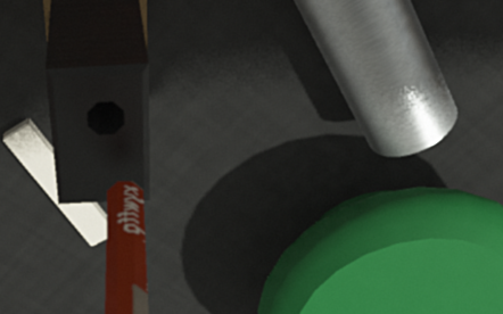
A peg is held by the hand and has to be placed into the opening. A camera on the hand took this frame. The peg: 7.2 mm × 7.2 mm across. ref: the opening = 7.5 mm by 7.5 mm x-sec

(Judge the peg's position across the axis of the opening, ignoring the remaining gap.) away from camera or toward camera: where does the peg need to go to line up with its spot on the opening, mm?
toward camera, 13.1 mm
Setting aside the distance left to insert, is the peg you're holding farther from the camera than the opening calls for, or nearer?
Farther
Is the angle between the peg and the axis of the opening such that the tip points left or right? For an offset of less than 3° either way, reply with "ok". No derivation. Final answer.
ok
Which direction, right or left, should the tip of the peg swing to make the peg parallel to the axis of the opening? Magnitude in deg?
Left, 2°
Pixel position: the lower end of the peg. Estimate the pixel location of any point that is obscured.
(125, 196)
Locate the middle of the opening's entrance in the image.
(105, 118)
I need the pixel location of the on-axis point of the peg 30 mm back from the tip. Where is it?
(126, 294)
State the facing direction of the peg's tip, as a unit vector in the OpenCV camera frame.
[0.04, -0.62, 0.78]
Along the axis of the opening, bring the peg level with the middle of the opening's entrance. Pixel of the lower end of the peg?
(123, 172)
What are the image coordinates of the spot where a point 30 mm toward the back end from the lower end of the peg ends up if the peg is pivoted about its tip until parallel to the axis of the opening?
(132, 294)
